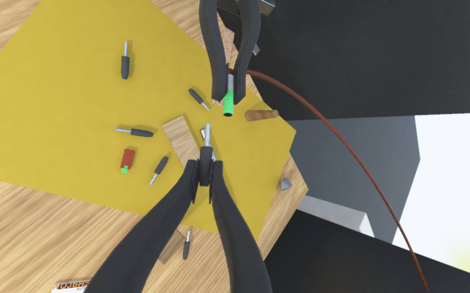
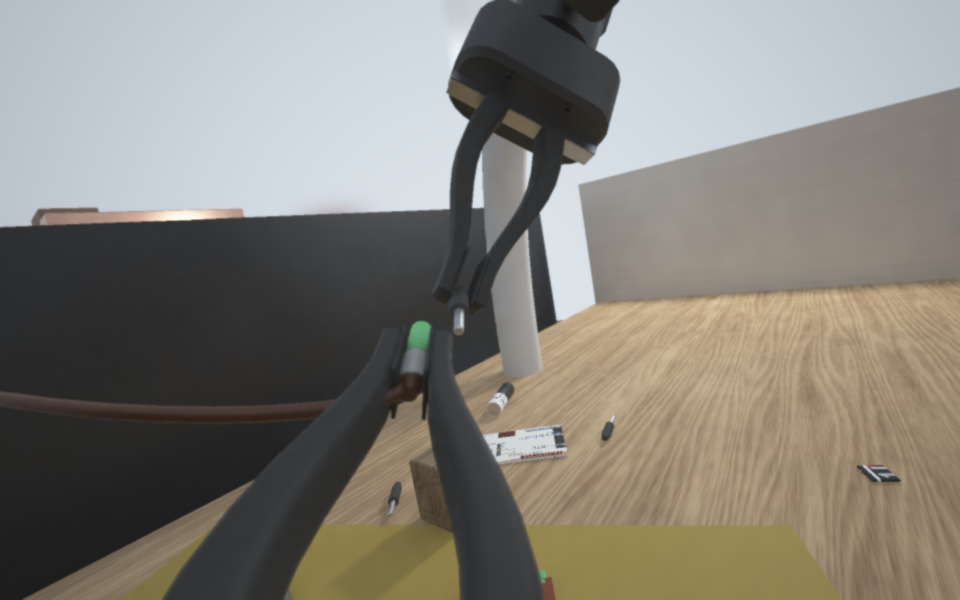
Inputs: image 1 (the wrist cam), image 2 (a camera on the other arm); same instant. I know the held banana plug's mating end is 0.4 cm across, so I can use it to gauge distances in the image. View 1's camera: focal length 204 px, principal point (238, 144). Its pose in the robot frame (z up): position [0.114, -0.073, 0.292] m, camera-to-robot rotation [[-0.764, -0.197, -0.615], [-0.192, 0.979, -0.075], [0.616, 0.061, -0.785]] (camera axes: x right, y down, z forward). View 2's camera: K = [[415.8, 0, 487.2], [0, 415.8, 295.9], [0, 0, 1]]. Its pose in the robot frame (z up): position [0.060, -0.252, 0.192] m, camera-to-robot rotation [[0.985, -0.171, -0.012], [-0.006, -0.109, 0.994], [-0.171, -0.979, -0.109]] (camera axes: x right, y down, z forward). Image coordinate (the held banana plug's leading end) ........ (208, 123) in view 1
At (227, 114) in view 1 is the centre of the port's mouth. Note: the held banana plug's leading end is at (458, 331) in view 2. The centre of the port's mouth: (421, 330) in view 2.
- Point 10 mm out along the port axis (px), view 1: (227, 127)
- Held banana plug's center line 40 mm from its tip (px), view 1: (204, 179)
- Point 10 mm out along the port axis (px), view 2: (424, 318)
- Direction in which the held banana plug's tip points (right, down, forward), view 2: [0.05, 0.38, -0.92]
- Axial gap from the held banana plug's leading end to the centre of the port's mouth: 8.2 mm
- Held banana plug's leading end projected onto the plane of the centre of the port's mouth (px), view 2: (458, 341)
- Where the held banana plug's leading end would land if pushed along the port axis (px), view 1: (208, 113)

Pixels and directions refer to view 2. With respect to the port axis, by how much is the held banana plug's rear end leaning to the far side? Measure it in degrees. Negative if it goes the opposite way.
0

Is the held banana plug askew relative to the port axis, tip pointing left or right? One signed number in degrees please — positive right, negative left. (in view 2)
0

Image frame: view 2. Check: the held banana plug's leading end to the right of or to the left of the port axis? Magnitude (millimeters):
Right, 13.7 mm

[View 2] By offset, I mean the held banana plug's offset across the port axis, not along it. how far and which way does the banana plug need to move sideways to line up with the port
13.7 mm left

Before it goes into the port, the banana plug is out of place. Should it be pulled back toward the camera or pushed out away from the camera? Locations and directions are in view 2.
Pulled back

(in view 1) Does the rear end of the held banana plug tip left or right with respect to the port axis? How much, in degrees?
0°

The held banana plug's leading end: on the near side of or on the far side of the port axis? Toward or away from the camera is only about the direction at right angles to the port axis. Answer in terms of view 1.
Near side
